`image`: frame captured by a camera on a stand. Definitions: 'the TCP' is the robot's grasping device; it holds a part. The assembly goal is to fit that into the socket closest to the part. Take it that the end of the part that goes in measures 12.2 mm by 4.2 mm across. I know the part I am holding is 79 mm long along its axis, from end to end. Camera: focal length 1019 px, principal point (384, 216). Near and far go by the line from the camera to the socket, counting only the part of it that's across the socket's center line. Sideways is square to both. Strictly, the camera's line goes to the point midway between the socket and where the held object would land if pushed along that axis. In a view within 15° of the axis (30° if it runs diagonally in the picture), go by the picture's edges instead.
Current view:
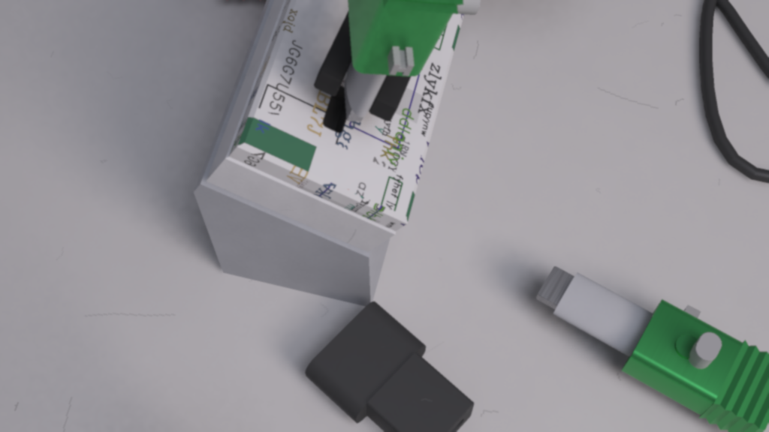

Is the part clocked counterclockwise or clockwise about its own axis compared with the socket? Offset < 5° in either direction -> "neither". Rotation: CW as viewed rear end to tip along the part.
counterclockwise

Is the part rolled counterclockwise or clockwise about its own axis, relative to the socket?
counterclockwise

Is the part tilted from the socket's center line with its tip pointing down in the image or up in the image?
down

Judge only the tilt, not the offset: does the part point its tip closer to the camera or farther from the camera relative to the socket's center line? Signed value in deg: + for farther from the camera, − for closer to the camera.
+4.3

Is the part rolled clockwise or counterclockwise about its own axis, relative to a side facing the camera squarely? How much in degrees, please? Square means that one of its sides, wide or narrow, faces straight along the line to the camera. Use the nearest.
25.4° counterclockwise

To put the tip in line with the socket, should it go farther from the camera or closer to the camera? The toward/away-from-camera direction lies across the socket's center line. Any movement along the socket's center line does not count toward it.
farther

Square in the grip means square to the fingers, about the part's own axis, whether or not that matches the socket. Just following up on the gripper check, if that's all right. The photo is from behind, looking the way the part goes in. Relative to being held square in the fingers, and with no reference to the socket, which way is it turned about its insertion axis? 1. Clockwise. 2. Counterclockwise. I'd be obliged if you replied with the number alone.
2
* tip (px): (352, 102)
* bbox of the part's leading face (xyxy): [344, 82, 361, 121]
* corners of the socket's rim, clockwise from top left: (335, 84), (354, 92), (341, 133), (322, 124)
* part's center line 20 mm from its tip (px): (369, 64)
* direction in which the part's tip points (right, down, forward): [-0.25, 0.38, 0.89]
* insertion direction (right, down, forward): [-0.43, 0.30, 0.85]
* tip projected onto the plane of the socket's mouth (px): (337, 116)
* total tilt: 11.5°
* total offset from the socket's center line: 3 mm
